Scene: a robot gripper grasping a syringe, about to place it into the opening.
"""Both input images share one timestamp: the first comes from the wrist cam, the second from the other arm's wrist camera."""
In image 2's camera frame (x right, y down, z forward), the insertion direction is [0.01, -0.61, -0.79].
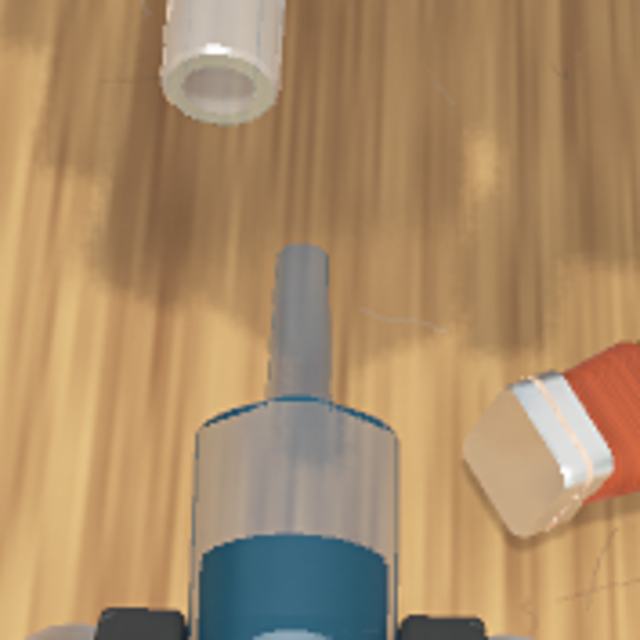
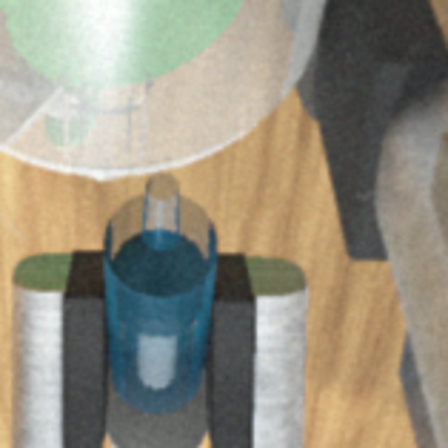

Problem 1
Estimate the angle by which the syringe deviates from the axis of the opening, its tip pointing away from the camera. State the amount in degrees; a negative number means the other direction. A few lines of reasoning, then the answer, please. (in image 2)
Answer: Tip at (162, 185)
50 mm back along its center line: (157, 339)
If it were straight, that would be at (147, 345)
The difference has a component of 7.1 px farther from the camera
At about 6.03 px/mm, that's 7.1 / 6.03 = 1.2 mm
Its tail end leans asin(1.2 / 50) = 1° that way, so its tip points closer to the camera
=> -1
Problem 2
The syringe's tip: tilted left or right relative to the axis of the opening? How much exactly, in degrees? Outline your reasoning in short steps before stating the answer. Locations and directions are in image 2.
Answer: Tip at (162, 185)
50 mm back along its center line: (157, 339)
If it were straight, that would be at (147, 345)
The difference has a component of 9.4 px right
At about 6.31 px/mm, that's 9.4 / 6.31 = 1.5 mm
Its tail end leans asin(1.5 / 50) = 2° that way, so its tip points left
=> 2 degrees left
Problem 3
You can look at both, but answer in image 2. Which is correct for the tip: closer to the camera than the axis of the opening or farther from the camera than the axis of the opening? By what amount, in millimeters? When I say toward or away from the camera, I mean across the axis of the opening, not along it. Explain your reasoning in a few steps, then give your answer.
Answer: Image 2: tip at (162, 185), opening at (105, 146)
Image 1: tip at (302, 257), opening at (219, 90)
Let g be the gap along the axis, d the offset away from image 2's camera, and s the offset to the right in image 2
s ≈ 7.3 mm
In image 2 it looks 4.8 mm out along the axis: 0.52 g - 0.85 d + 0.04 s = 4.8
In image 1 it looks 11.6 mm out along the axis: 0.8 g + 0.59 d - 0.07 s = 11.6
Solving: g = 13.1 mm, d = 2.7 mm
=> 2.7 mm farther
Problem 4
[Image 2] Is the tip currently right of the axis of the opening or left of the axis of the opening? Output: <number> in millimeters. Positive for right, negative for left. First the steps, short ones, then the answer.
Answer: Tip at (162, 185), opening at (105, 146)
Gap along the axis ≈ 13.1 mm
Pushed straight in, it lands at (167, 130)
Its miss has a component of 61.4 px right
Scale that way ≈ 8.42 px/mm
Offset = 61.4 / 8.42 = 7.3 mm
=> 7.3
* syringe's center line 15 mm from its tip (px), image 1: (297, 433)
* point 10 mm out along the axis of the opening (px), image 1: (211, 200)
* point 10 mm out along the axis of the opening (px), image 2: (104, 189)
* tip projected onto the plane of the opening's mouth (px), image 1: (311, 114)
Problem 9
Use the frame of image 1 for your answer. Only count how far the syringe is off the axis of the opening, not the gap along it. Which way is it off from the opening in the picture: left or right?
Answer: Right
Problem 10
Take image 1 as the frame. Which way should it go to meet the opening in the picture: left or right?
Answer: Left
